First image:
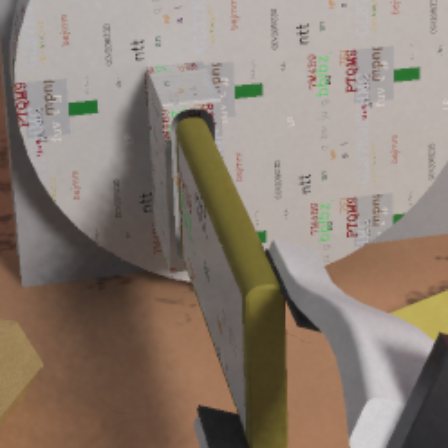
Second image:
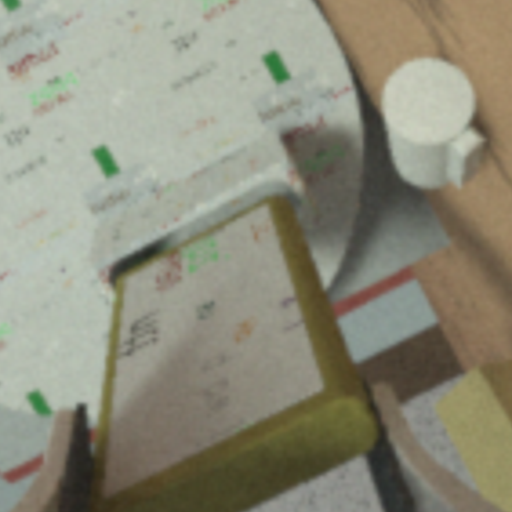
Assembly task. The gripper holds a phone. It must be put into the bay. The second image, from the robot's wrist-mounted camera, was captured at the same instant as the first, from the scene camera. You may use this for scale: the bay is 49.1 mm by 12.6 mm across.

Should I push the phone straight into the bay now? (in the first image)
Yes. It's lined up and straight, so guide it straight in.
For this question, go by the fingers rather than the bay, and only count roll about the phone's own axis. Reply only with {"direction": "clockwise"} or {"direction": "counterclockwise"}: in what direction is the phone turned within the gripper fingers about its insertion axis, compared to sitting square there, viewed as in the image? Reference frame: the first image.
{"direction": "counterclockwise"}
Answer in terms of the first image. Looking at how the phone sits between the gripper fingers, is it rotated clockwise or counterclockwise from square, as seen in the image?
Counterclockwise
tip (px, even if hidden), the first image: (193, 190)
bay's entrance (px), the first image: (195, 187)
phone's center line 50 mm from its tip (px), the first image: (226, 272)
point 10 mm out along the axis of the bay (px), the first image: (201, 202)
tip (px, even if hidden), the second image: (204, 251)
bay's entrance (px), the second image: (204, 243)
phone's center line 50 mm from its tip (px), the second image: (213, 341)
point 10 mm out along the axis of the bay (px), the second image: (205, 258)
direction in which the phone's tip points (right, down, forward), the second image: [0.06, -0.18, 0.98]
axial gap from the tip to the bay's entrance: 2.5 mm
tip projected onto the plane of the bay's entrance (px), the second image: (204, 247)
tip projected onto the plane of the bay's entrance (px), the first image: (192, 186)
